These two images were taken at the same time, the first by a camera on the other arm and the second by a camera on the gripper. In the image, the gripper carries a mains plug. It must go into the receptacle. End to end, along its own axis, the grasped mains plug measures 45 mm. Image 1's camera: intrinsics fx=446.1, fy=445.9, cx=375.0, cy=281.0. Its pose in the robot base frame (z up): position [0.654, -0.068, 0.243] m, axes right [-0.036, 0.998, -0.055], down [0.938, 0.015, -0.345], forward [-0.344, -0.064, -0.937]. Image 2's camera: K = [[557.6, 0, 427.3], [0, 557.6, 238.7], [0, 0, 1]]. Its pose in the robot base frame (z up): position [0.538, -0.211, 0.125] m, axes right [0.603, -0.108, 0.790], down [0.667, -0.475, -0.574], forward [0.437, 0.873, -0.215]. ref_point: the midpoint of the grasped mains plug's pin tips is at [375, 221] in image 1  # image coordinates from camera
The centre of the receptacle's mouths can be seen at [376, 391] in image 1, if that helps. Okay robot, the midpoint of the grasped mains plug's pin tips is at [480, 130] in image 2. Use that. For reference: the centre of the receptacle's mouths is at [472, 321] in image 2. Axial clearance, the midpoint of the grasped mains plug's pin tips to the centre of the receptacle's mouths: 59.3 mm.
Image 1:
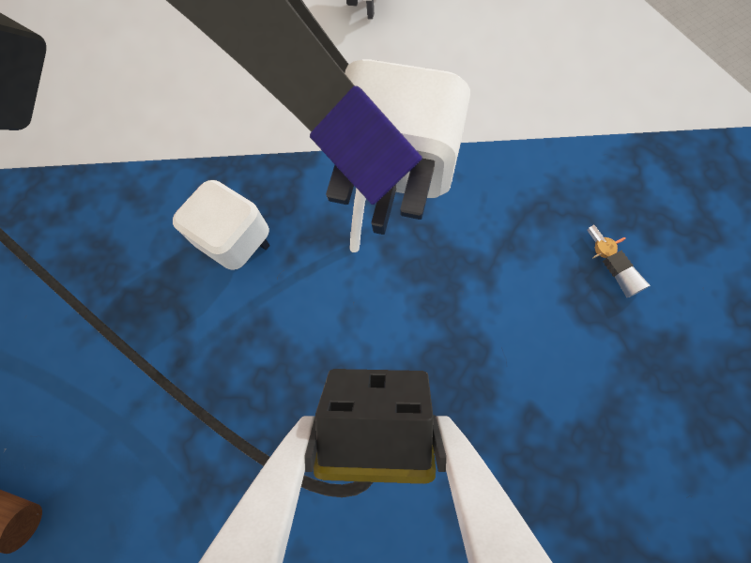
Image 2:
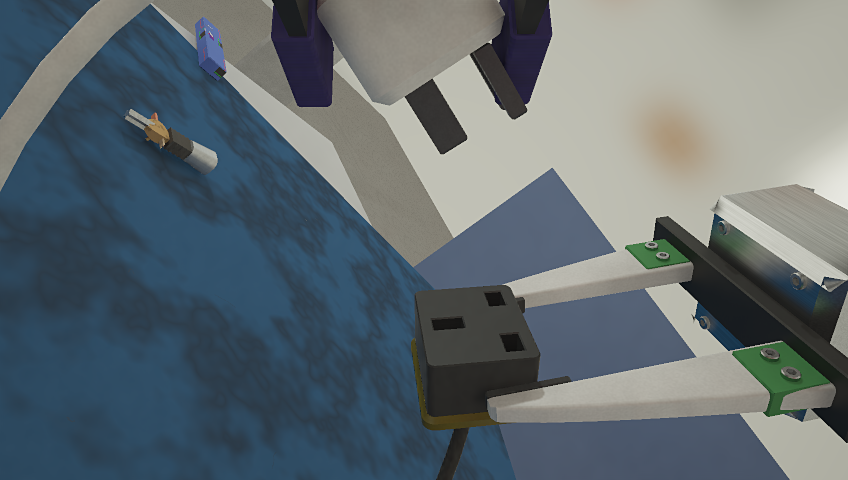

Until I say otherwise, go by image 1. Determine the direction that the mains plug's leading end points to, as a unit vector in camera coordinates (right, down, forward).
[-0.24, 0.94, -0.23]
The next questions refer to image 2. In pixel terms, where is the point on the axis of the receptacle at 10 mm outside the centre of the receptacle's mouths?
[473, 293]
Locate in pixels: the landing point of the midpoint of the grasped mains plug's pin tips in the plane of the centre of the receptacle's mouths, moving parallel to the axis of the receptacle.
[472, 320]
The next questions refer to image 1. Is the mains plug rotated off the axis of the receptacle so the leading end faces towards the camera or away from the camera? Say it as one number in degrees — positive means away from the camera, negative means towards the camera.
-31
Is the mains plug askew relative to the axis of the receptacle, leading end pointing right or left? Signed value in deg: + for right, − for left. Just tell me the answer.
-14
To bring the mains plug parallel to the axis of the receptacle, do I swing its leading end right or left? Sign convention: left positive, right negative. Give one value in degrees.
-14
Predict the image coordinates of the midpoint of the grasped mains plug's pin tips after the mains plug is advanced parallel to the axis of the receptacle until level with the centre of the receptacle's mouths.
[376, 391]
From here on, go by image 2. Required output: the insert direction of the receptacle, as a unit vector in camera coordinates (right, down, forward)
[0.01, 0.88, 0.48]
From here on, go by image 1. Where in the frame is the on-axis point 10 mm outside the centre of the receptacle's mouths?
[376, 365]
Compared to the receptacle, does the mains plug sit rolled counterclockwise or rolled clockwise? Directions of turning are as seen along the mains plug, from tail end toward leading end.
Clockwise
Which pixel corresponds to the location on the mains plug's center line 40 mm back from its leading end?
[405, 110]
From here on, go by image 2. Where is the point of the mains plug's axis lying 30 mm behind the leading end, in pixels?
[416, 22]
